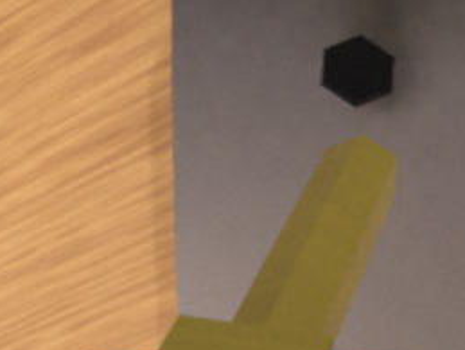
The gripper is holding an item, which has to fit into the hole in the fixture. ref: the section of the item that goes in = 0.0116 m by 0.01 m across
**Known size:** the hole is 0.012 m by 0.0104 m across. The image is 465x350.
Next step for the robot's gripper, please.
Swing the item's back end 7.1 deg right, pivoting on its tip. Roll it 4.8 deg clockwise, as seen from its back end. Shift the item 4 mm left and 8 mm towards the camera. Then push it straight in.

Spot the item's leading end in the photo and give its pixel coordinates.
(361, 170)

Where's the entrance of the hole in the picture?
(357, 72)

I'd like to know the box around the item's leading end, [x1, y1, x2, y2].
[326, 135, 396, 203]

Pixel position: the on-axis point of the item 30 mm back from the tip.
(303, 291)

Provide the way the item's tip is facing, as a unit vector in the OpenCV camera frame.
[0.22, -0.59, 0.78]

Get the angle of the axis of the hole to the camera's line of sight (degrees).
25.8 deg

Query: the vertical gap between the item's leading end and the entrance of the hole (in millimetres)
13 mm

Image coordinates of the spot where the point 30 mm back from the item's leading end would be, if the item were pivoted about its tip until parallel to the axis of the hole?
(334, 299)

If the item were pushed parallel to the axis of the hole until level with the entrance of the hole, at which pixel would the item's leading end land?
(370, 127)
